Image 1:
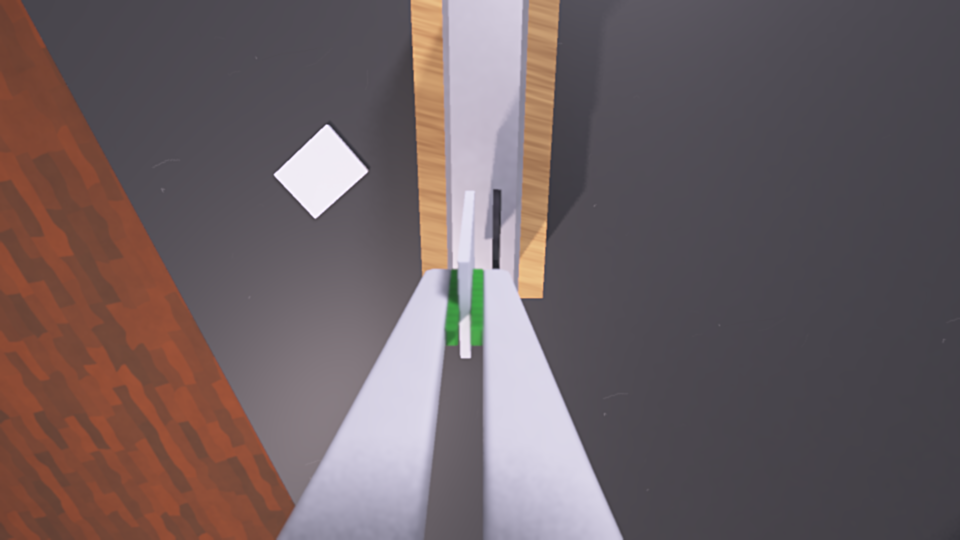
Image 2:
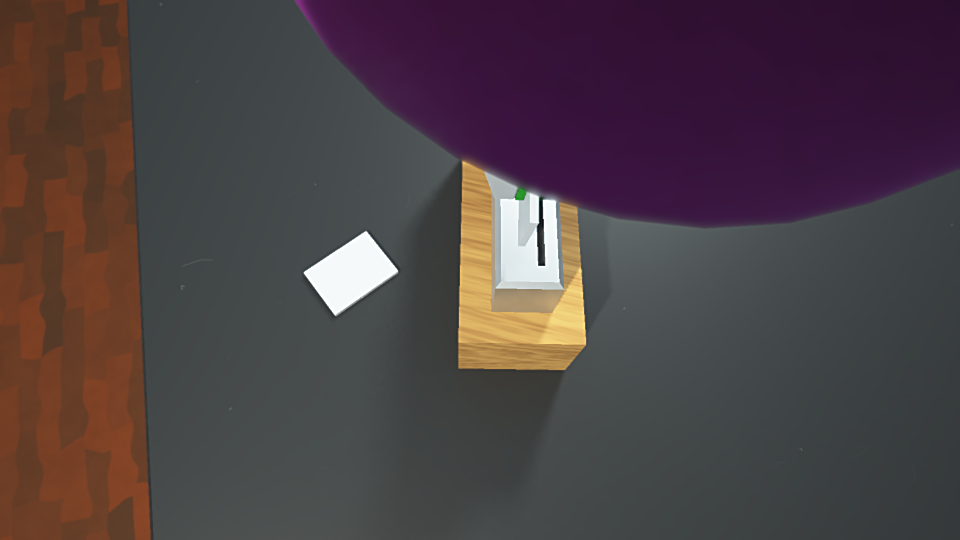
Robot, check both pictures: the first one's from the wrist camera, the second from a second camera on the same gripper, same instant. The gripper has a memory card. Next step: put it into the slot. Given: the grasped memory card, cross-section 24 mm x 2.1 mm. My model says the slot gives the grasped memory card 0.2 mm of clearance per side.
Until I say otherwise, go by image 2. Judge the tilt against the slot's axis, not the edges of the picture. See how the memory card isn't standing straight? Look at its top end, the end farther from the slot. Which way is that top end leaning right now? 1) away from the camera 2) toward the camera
2

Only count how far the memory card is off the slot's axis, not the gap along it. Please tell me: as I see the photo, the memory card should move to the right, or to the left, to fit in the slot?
To the right

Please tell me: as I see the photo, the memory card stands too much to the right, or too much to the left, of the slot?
Too much to the left
